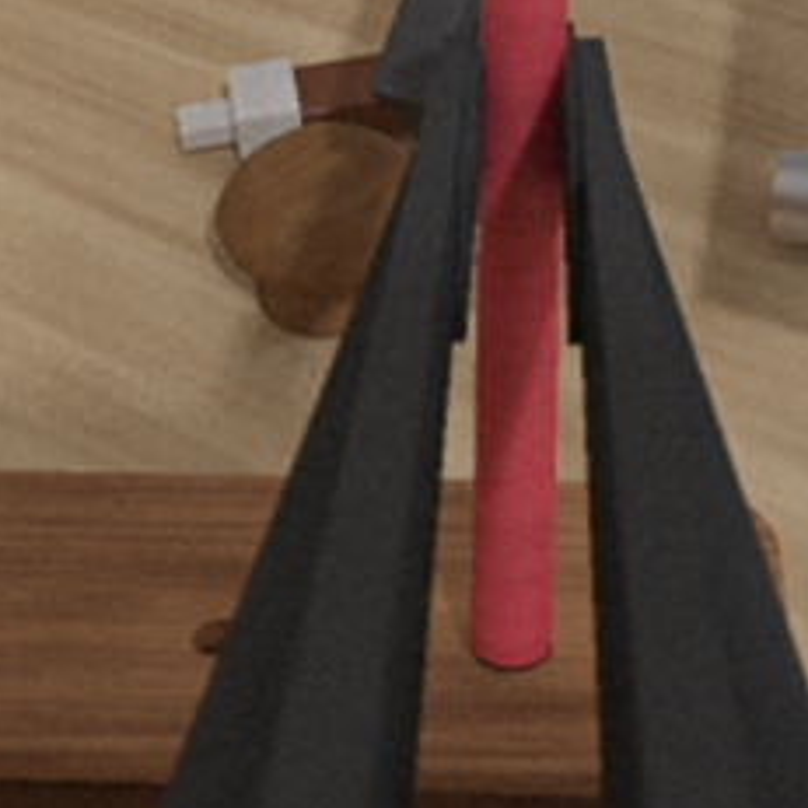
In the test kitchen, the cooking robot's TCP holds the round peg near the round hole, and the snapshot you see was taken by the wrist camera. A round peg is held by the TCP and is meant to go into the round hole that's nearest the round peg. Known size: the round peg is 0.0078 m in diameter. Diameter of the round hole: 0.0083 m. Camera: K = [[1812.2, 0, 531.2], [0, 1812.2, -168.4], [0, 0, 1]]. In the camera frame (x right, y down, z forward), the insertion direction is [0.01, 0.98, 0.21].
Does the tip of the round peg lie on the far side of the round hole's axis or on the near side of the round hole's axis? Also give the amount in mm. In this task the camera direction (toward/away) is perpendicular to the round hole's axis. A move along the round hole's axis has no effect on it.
3.5 mm to the near side
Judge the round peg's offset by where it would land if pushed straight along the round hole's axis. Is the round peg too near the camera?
Yes
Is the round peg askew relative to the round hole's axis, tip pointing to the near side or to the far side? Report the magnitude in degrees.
1 degree to the near side
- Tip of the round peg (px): (511, 640)
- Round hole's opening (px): (511, 644)
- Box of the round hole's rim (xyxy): [469, 617, 553, 672]
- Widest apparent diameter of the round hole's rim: 84 px
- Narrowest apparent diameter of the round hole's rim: 54 px
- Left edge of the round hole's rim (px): (469, 645)
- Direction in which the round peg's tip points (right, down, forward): [-0.02, 0.98, 0.18]
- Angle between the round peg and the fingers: 90 degrees
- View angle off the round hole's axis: 54 degrees
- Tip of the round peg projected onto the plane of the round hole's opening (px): (511, 667)
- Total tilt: 3 degrees
